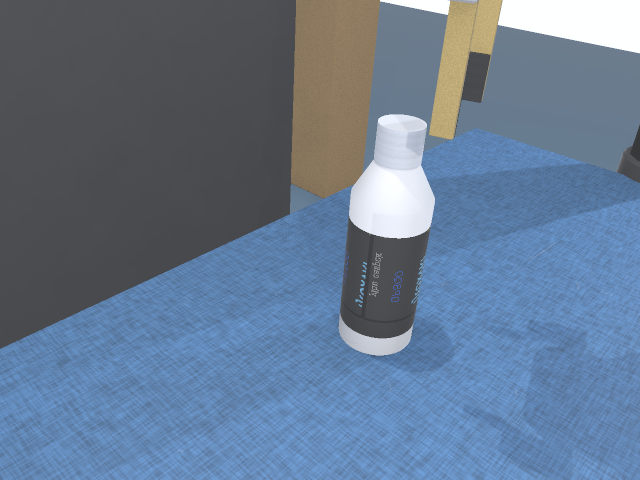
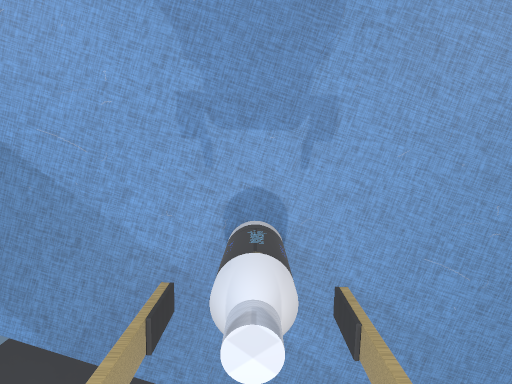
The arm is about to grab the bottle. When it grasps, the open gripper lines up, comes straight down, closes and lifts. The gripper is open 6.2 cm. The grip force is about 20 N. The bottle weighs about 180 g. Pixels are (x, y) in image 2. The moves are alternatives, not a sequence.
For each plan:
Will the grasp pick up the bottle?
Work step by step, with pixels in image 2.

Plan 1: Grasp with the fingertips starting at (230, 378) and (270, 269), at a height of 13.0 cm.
Way in: clear.
The fingers overlap it by 2.3 cm from their tips.
Width at the pads: 2.7 cm
Once gripped, the pads press on it head-on.
Weight: about 180 g
Center of mass: (254, 275), 0.1 cm horizontally from the middle of where it's gripped
The pads can hold that.
Answer: Yes.

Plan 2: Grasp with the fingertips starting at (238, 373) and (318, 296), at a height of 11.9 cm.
Way in: clear.
The fingers overlap it by 3.4 cm from their tips.
They meet a corner or a slope.
That's too steep for friction to hold.
Answer: No.
